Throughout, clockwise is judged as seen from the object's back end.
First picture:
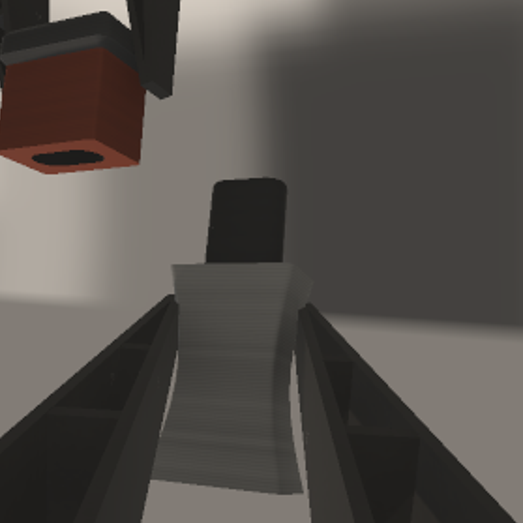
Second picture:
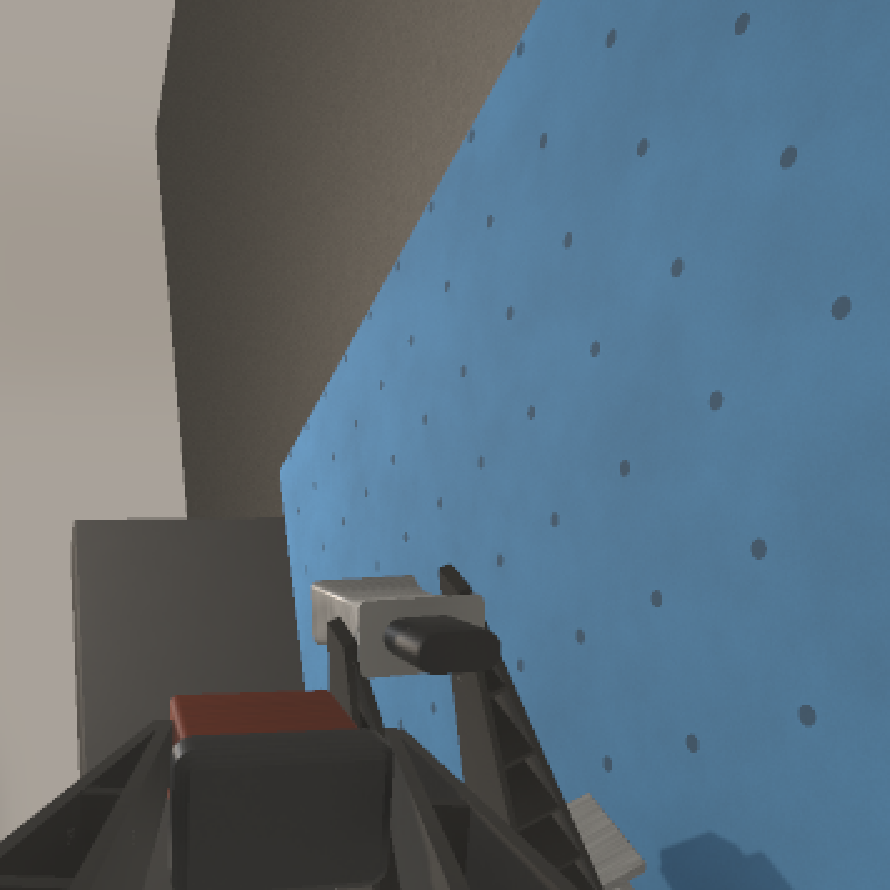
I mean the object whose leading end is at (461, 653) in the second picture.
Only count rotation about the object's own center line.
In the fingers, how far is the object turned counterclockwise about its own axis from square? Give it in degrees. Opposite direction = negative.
+22
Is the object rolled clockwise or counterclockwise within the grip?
Counterclockwise
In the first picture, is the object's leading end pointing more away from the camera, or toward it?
Away
